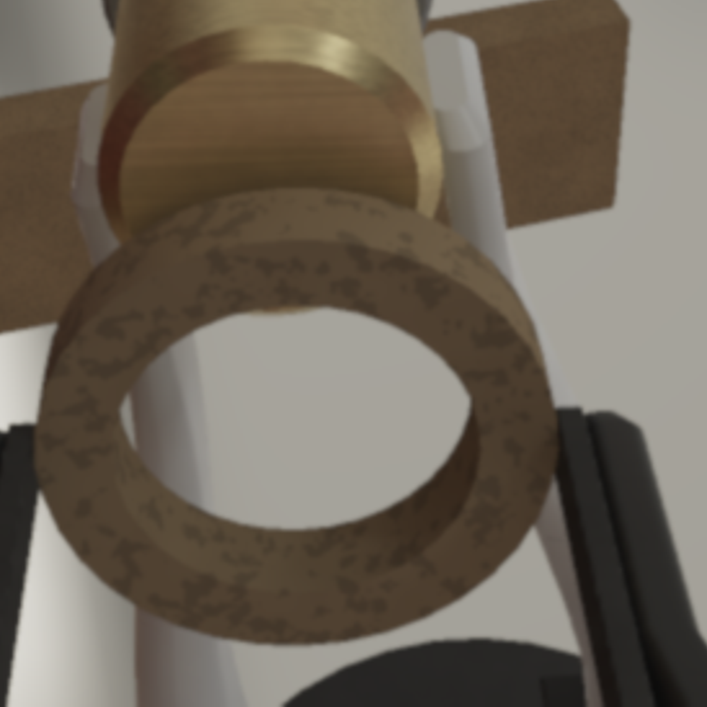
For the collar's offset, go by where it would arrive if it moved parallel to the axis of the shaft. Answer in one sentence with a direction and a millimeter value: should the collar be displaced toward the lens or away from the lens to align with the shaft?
It should be displaced 16 mm toward the lens.

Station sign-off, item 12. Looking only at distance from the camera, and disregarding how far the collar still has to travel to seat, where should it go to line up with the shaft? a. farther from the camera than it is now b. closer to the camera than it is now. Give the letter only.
b

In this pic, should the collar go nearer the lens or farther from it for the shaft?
Nearer

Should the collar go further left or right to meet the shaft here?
left
